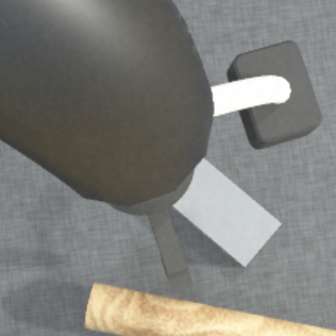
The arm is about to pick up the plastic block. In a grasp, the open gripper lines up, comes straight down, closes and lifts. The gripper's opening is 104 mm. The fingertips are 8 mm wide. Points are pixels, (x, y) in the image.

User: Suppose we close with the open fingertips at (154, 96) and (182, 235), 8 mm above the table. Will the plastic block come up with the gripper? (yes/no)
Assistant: no
